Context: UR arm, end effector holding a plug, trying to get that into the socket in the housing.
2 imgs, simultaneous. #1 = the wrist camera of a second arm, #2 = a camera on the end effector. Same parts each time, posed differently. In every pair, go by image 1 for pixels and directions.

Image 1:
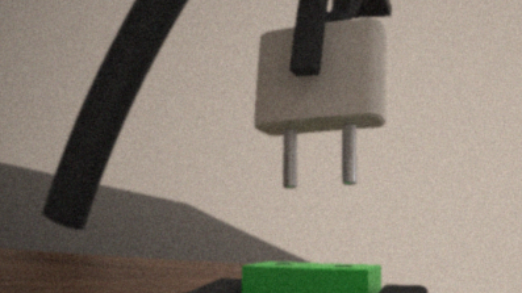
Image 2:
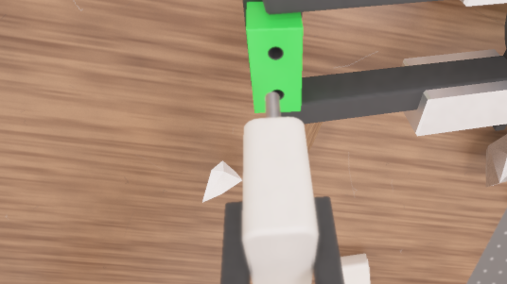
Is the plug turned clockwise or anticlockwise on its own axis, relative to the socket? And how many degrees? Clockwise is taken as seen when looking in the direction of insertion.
0°

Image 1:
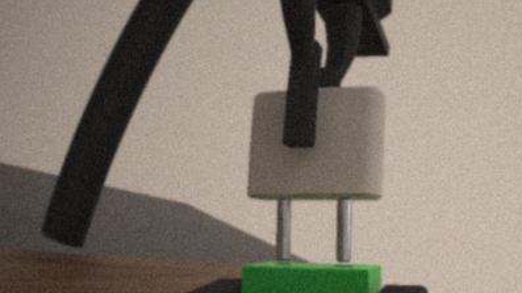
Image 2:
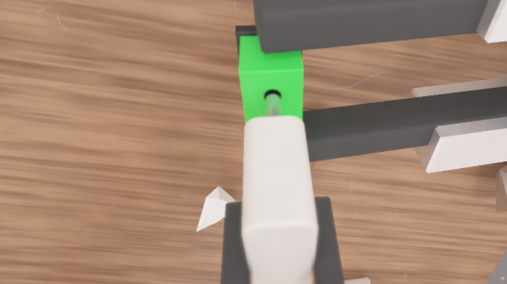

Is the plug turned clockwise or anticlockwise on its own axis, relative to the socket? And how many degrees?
0°

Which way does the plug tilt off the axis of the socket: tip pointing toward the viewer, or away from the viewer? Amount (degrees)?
0°

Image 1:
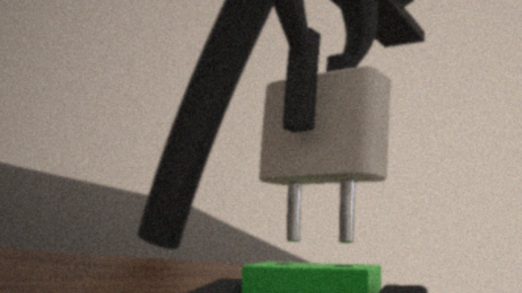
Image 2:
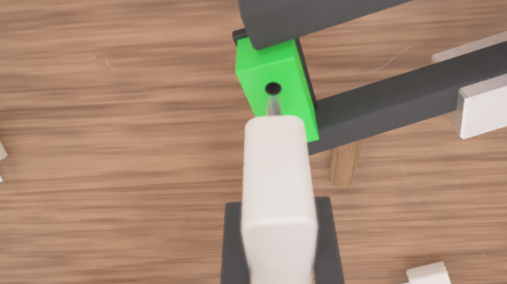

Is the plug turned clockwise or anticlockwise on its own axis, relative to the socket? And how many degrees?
clockwise, 15°

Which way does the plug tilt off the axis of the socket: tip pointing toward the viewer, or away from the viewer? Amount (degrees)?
0°

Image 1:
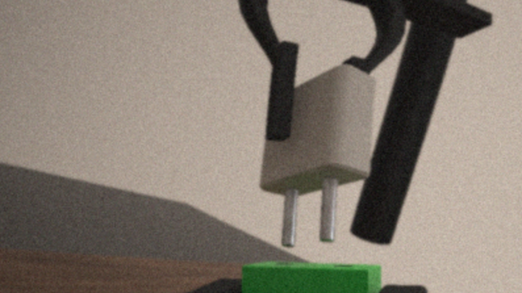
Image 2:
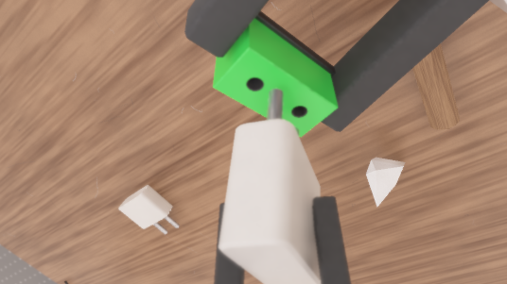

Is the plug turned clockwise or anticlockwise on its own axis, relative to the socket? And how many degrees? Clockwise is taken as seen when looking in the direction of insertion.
clockwise, 33°

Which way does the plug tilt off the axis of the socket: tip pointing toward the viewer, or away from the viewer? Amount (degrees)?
toward, 9°

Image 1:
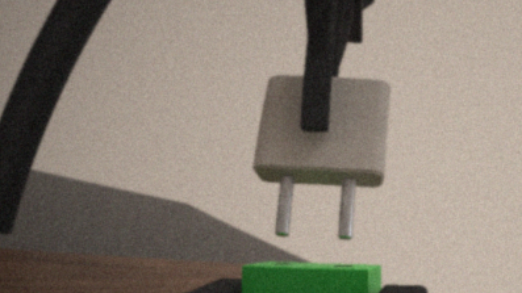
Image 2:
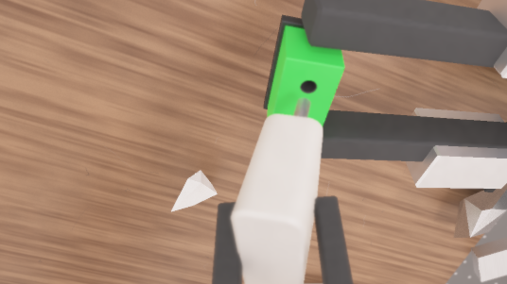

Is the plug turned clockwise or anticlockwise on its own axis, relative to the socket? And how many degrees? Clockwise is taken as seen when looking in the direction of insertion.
anticlockwise, 12°

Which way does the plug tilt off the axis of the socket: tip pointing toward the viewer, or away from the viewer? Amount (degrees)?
toward, 11°

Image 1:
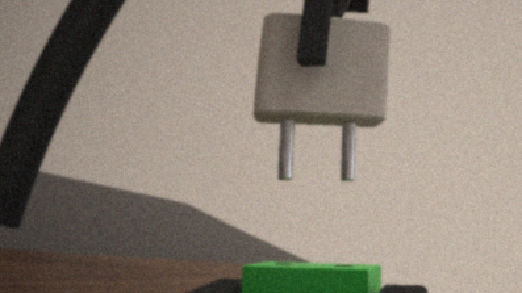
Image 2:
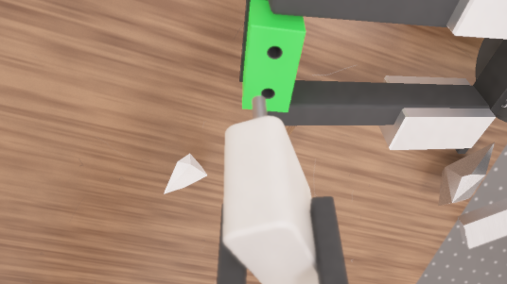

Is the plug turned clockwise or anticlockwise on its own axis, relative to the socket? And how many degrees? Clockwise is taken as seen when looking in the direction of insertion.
anticlockwise, 25°

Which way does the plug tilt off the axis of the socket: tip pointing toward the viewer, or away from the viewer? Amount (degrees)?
away, 2°
